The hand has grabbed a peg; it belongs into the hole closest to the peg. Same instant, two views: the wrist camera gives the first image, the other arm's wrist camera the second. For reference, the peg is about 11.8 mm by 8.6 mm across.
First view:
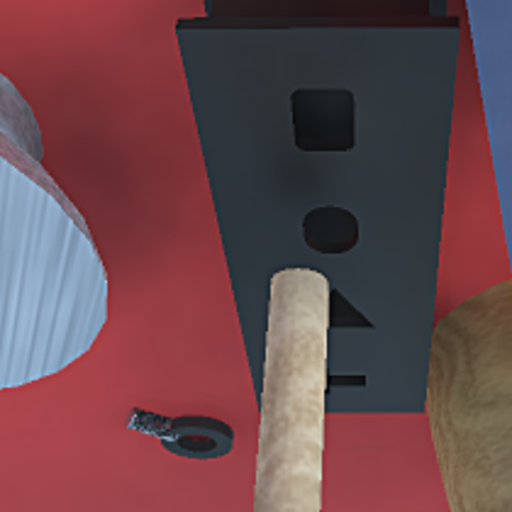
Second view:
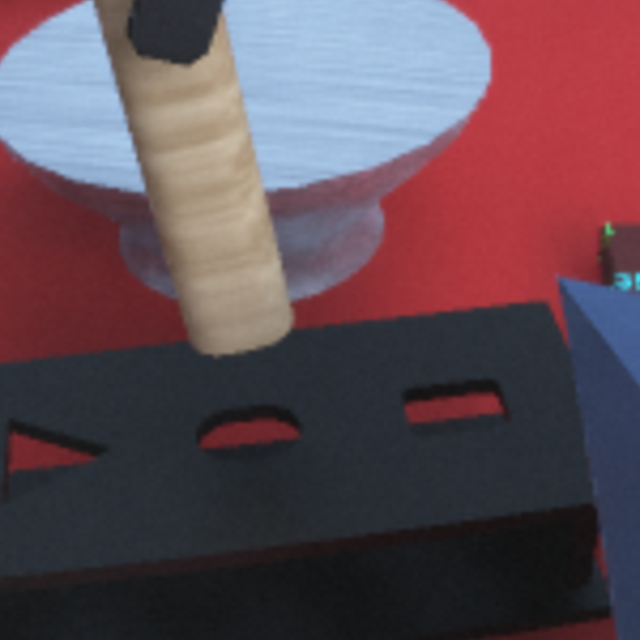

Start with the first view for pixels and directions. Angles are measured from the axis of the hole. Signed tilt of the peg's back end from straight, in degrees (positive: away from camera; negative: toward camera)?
+7.2°
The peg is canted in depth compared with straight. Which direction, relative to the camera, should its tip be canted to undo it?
Away from the camera
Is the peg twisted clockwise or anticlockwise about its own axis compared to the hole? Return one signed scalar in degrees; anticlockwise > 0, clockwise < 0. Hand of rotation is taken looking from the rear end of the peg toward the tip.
-0.7
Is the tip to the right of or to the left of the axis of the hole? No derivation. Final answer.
left
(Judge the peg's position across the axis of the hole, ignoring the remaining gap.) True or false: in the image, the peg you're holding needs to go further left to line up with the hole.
False
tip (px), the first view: (300, 288)
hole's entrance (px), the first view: (330, 230)
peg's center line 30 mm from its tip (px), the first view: (288, 481)
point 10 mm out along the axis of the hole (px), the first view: (328, 280)
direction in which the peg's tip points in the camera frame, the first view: [0.02, -0.86, 0.52]
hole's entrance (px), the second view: (248, 432)
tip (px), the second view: (241, 327)
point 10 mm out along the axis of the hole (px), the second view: (241, 364)
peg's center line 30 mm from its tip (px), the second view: (179, 89)
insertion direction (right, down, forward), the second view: [0.02, 0.79, 0.61]
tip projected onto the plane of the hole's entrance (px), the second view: (249, 407)
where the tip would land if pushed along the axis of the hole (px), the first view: (304, 229)
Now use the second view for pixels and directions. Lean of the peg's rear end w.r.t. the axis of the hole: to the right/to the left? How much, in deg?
left, 7.2 degrees
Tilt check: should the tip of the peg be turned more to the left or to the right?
left
